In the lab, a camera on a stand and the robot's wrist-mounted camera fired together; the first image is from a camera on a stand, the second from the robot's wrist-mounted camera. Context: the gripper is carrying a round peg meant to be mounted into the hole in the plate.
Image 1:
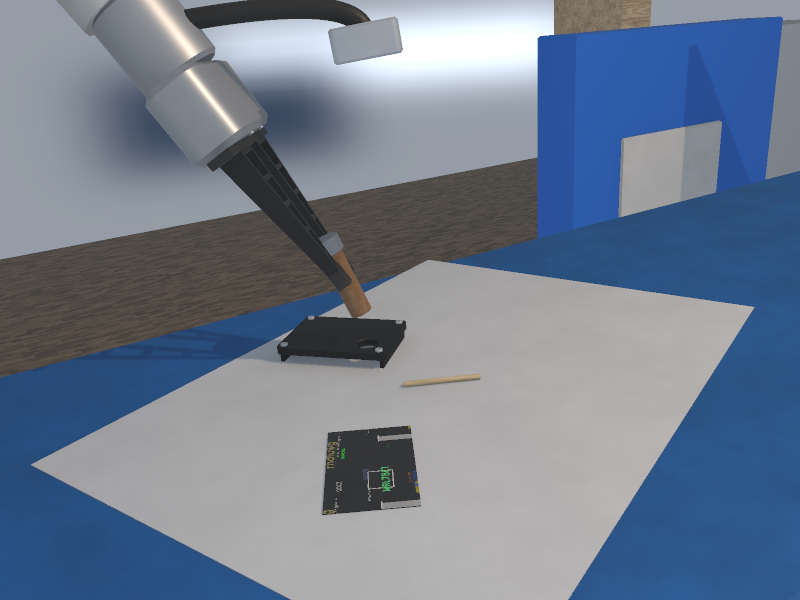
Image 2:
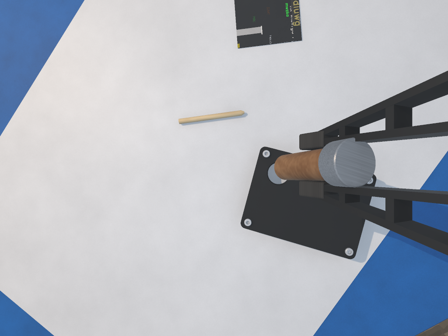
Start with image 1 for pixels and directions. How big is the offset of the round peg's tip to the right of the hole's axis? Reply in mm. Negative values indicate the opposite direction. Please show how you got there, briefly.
Tip at x=361, y=311, hole at x=367, y=343
Gap along the axis ≈ 28.4 mm
Pushed straight in, it lands at x=364, y=345
Its miss has a component of 2.9 px left
Scale that way ≈ 1.27 px/mm
Offset = 2.9 / 1.27 = 2.3 mm
=> -2.3
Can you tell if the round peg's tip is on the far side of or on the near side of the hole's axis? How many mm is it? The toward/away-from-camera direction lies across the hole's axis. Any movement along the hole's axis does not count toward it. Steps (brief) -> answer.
Tip at x=361, y=311, hole at x=367, y=343
Gap along the axis ≈ 28.4 mm
Pushed straight in, it lands at x=364, y=345
Its miss has a component of 2.1 px to the near side
Scale that way ≈ 0.51 px/mm
Offset = 2.1 / 0.51 = 4.1 mm
=> near side, 4.1 mm
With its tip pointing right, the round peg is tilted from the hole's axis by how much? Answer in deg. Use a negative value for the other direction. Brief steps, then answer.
Tip at x=361, y=311
50 mm back along its center line: x=332, y=255
If it were straight, that would be at x=355, y=249
The difference has a component of 24.4 px left
At about 1.34 px/mm, that's 24.4 / 1.34 = 18.2 mm
Its tail end leans asin(18.2 / 50) = 21° that way, so its tip points right
=> 21
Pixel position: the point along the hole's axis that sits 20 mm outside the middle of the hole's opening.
x=365, y=319
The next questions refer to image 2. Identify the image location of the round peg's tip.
x=285, y=167
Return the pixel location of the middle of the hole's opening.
x=279, y=173
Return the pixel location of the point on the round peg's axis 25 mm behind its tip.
x=306, y=165
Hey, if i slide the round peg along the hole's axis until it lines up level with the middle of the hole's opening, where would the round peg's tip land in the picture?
x=281, y=168
